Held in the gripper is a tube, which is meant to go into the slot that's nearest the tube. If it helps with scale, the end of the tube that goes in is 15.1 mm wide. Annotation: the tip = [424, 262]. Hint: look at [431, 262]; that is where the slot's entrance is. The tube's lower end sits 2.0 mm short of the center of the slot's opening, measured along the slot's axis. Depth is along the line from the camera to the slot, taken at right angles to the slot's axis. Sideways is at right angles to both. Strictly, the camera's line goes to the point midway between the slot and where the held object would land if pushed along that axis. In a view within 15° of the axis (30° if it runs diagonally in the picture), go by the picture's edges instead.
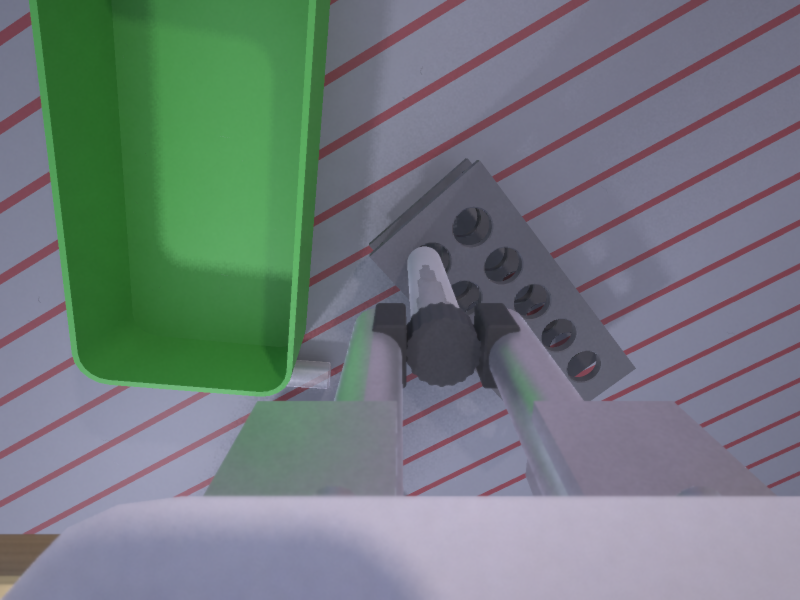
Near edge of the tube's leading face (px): [417, 249]
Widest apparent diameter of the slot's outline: 39 px
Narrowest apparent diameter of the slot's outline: 37 px
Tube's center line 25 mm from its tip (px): [427, 277]
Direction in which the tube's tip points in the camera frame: [0.00, -0.32, 0.95]
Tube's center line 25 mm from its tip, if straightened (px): [431, 278]
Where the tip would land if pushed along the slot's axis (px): [423, 261]
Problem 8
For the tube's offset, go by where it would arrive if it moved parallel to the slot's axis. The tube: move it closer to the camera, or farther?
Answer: Farther
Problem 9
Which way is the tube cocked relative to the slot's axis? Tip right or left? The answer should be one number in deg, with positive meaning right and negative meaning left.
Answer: 3
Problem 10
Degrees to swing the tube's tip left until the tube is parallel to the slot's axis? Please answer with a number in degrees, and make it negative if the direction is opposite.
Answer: 3
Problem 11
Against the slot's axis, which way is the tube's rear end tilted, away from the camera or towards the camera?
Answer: Towards
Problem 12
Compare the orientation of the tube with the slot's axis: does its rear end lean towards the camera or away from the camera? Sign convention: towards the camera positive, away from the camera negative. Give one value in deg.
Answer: 3
